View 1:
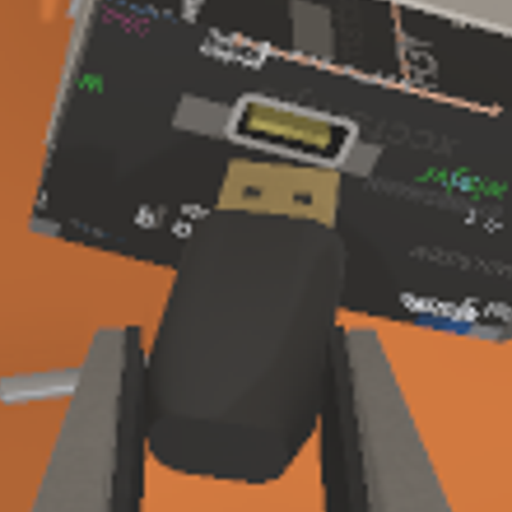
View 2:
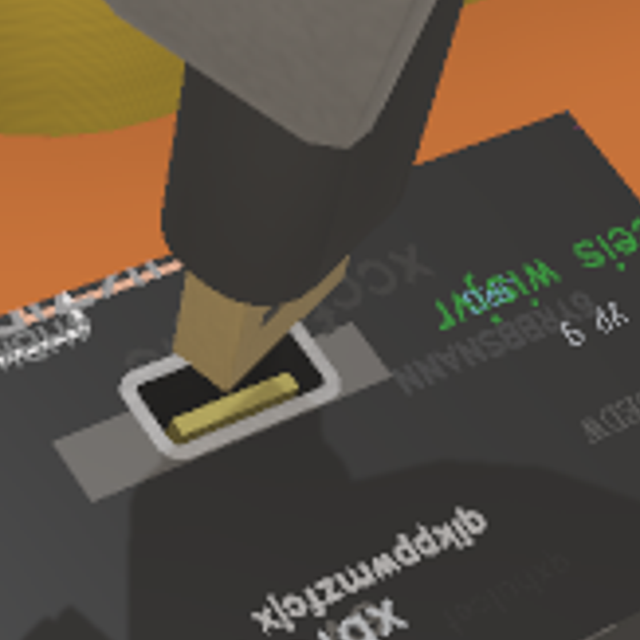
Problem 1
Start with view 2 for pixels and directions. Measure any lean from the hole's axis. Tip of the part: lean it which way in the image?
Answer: Left

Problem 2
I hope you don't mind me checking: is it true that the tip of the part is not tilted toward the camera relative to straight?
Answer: Yes

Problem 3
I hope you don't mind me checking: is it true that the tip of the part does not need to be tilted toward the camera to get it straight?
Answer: No

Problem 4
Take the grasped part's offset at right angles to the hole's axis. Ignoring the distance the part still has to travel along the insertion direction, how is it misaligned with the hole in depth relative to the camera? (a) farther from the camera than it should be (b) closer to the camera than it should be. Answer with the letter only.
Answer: b

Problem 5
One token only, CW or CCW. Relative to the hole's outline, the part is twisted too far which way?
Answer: CCW
